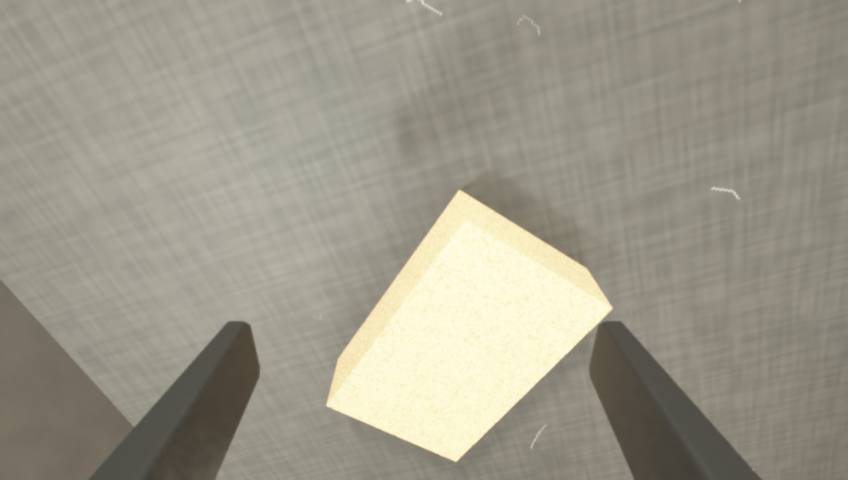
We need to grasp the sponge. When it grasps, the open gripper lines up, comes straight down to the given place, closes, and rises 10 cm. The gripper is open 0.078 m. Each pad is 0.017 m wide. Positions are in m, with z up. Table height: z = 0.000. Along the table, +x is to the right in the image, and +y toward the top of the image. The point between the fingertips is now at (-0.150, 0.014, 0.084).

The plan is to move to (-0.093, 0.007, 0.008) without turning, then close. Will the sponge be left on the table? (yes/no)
yes

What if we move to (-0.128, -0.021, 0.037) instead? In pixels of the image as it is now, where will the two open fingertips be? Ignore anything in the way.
(375, 335) and (589, 335)

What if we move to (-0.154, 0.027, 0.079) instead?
(232, 288) and (574, 288)

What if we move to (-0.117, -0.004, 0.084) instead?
(399, 402) and (712, 401)

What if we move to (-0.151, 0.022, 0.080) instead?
(248, 307) and (585, 307)

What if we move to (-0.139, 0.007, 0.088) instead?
(300, 382) and (640, 382)

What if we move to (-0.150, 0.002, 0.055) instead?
(296, 312) and (552, 312)

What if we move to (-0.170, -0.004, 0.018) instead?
(271, 267) and (473, 267)
